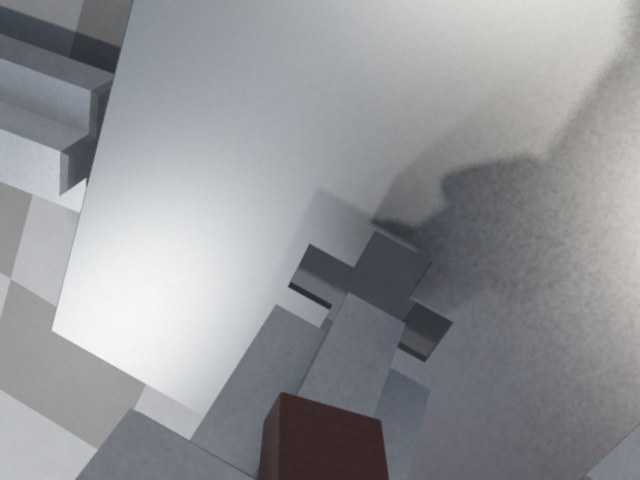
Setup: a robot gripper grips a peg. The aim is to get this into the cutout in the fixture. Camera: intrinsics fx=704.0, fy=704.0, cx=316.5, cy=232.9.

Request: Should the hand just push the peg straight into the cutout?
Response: Yes. It's lined up and straight, so push it straight in.

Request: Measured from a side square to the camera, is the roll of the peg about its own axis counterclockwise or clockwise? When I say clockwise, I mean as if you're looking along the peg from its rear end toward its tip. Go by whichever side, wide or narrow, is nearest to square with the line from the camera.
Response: clockwise
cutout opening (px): (368, 304)
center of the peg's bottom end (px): (342, 362)
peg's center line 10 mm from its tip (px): (327, 397)
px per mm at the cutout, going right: 4.7
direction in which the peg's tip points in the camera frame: [0.31, -0.47, 0.83]
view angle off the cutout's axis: 37 deg
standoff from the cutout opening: 19.7 mm
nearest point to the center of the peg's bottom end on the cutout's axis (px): (343, 361)
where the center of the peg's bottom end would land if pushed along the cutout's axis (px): (367, 304)
